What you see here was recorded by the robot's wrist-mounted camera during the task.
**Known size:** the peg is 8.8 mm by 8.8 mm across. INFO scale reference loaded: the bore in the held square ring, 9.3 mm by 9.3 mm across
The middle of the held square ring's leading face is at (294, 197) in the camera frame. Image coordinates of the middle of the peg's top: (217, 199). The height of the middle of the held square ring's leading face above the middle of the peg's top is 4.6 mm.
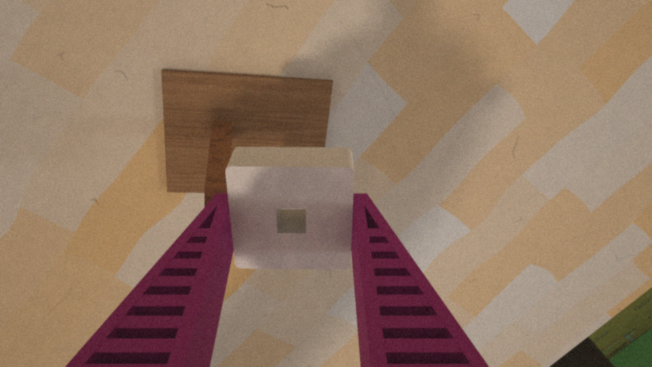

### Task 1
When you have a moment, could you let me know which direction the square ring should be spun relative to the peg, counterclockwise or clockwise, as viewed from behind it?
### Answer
Clockwise
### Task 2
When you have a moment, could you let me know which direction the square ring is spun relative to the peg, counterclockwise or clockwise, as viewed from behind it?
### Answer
Counterclockwise
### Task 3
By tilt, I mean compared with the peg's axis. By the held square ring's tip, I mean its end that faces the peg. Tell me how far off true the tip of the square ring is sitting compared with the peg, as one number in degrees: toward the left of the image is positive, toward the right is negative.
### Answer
-10°
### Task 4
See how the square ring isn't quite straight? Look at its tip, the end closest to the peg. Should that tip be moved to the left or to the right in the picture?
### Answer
Left
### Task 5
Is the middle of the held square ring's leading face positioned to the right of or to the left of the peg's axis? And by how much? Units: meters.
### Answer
Right, 0.0262 m
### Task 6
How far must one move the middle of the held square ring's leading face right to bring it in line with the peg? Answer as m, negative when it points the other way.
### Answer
-0.0262
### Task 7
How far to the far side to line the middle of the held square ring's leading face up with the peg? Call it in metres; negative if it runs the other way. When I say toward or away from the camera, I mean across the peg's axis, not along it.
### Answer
0.0008
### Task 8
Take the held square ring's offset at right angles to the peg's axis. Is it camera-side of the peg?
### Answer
Yes.
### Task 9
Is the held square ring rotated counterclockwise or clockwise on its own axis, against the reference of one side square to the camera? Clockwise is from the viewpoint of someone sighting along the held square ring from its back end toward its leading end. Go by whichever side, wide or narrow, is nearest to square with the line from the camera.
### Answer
Counterclockwise
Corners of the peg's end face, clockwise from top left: (204, 188), (230, 188), (230, 210), (204, 210)
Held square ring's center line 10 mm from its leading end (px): (292, 213)
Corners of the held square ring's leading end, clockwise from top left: (233, 146), (352, 147), (348, 244), (242, 242)
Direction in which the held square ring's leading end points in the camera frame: [0.01, -0.47, 0.88]
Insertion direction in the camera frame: [-0.16, -0.47, 0.87]
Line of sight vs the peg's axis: 30 degrees
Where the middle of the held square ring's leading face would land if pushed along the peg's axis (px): (292, 191)
